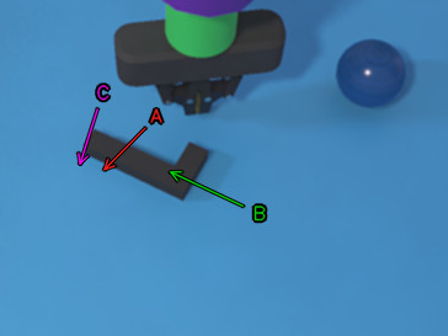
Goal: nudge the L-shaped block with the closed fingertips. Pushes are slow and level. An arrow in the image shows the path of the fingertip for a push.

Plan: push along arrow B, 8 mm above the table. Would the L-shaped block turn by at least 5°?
No
